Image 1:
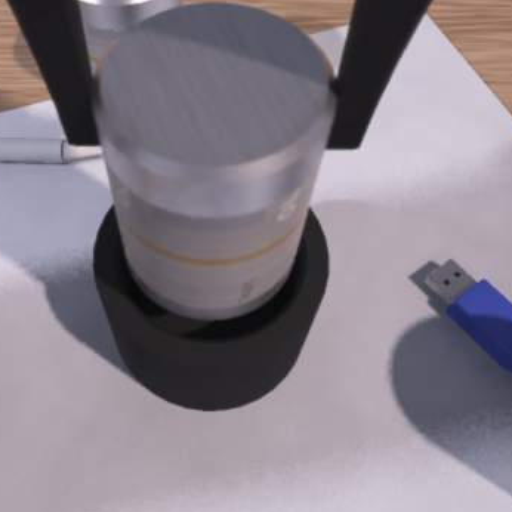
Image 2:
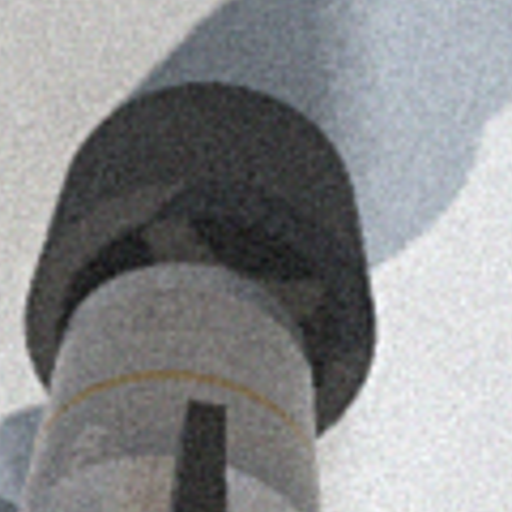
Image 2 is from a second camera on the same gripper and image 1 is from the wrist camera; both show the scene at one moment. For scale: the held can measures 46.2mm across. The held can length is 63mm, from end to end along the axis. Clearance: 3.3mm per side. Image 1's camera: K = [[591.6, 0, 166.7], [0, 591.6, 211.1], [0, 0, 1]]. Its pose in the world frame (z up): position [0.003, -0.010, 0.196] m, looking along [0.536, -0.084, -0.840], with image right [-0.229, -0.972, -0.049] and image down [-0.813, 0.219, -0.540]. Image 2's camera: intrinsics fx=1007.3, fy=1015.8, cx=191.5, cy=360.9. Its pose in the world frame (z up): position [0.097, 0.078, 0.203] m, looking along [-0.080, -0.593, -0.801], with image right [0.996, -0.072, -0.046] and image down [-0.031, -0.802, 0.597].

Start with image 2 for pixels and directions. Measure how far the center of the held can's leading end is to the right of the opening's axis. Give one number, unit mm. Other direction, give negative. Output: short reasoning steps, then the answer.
Leading end at (184, 365), opening at (199, 342)
Gap along the axis ≈ 8.4 mm
Pushed straight in, it lands at (187, 338)
Its miss has a component of 12.4 px left
Scale that way ≈ 5.19 px/mm
Offset = 12.4 / 5.19 = 2.4 mm
Answer: -2.4

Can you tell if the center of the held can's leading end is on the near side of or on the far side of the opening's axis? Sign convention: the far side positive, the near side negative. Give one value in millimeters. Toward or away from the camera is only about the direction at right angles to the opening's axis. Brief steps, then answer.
Image 2: leading end at (184, 365), opening at (199, 342)
Image 1: leading end at (209, 244), opening at (209, 251)
Let g be the gap along the axis, d the offset away from image 2's camera, and s the offset to the right in image 2
s ≈ -2.4 mm
In image 2 it looks 4.4 mm out along the axis: 0.58 g + 0.81 d + 0.01 s = 4.4
In image 1 it looks -0.2 mm across the axis (right is positive): 0.99 d - 0.16 s = -0.2
Solving: g = 8.5 mm, d = -0.6 mm
Answer: -0.6

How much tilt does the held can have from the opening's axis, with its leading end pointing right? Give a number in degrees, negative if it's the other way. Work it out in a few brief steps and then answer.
Leading end at (184, 365)
10 mm back along its center line: (182, 399)
If it were straight, that would be at (182, 399)
The difference has a component of 0.0 px left
At about 5.62 px/mm, that's 0.0 / 5.62 = 0.0 mm
Its back end leans asin(0.0 / 10) = 0° that way
Answer: 0

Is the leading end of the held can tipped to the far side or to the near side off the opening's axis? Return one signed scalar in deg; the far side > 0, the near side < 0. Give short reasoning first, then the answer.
If it were straight, the held can would be seen about 37° from end-on
It's seen about 37° from end-on
Its back end leans 37 - 37 = 0°
Answer: 0
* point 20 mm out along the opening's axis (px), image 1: (210, 214)
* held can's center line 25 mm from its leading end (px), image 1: (210, 192)
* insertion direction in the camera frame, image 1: [0.05, 0.54, 0.84]
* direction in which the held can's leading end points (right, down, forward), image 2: [0.05, -0.60, 0.80]
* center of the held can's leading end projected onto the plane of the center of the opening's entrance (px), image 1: (208, 258)
